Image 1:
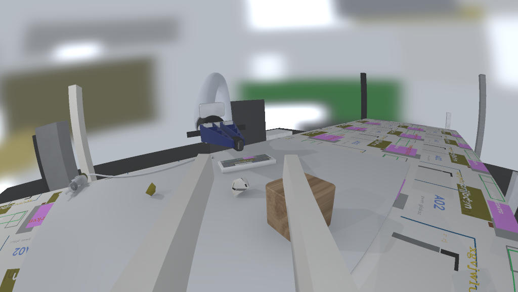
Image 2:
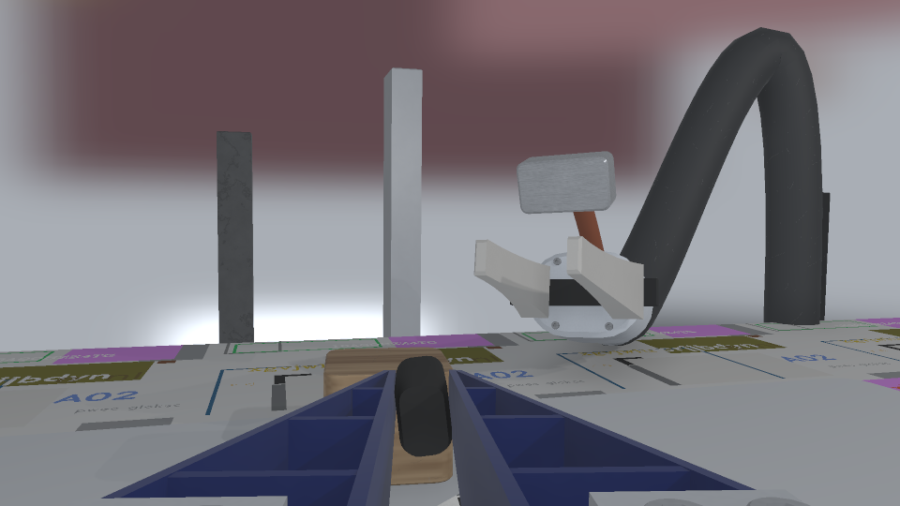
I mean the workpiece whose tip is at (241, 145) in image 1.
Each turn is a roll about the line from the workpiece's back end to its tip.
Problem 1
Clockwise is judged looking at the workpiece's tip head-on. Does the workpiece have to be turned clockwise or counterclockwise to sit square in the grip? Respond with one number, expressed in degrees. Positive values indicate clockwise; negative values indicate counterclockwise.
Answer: -7

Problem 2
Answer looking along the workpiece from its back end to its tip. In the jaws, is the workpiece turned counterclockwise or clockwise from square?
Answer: Counterclockwise

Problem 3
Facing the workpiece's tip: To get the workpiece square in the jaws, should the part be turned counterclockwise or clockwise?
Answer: Counterclockwise

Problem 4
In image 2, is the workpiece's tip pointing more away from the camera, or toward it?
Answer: Away

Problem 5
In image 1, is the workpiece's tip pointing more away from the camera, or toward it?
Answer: Toward

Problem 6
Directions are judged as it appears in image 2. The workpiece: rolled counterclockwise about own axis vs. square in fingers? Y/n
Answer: Yes
